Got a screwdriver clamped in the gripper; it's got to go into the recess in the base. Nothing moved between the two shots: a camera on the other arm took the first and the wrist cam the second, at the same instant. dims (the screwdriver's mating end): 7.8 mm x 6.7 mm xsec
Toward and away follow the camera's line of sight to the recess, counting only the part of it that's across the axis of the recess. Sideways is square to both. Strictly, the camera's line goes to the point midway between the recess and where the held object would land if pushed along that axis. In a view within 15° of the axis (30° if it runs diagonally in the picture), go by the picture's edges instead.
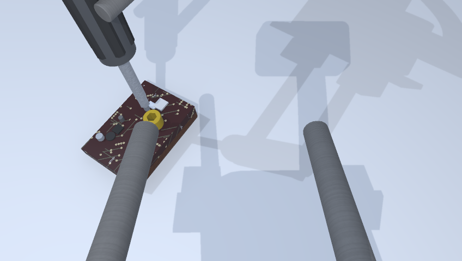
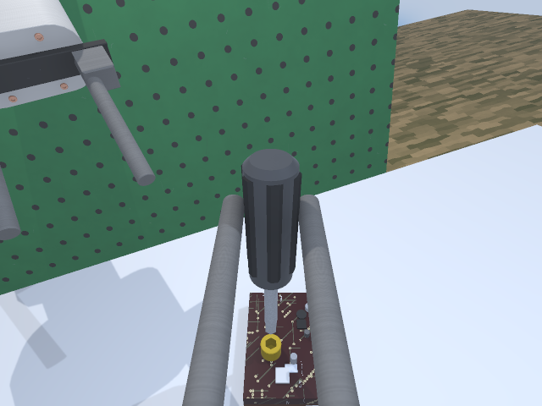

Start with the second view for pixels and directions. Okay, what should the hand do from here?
It's lined up and straight, so guide it straight in.
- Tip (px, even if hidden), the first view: x=145, y=104
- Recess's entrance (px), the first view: x=151, y=116
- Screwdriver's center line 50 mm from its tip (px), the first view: x=121, y=59
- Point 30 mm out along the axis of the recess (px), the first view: x=139, y=94
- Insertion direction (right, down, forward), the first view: [0.09, 0.50, 0.86]
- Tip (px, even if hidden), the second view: x=270, y=329
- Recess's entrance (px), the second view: x=270, y=343
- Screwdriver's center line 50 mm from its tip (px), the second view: x=270, y=279
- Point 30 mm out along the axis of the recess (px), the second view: x=270, y=318
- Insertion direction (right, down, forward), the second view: [0.00, 0.79, 0.61]
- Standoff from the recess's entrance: 17.6 mm
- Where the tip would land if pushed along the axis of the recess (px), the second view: x=271, y=343
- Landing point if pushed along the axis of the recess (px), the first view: x=151, y=116
